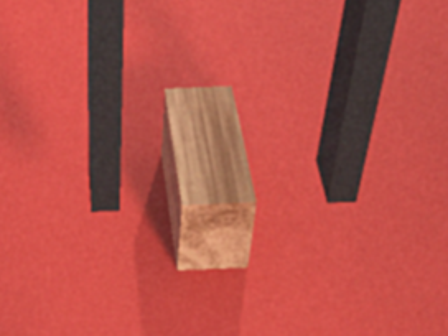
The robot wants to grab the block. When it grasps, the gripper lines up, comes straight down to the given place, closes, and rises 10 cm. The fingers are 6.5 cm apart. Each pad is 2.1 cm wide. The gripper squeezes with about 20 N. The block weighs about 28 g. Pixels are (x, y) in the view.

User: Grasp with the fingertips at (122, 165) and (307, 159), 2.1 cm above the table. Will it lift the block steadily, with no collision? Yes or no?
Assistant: Yes
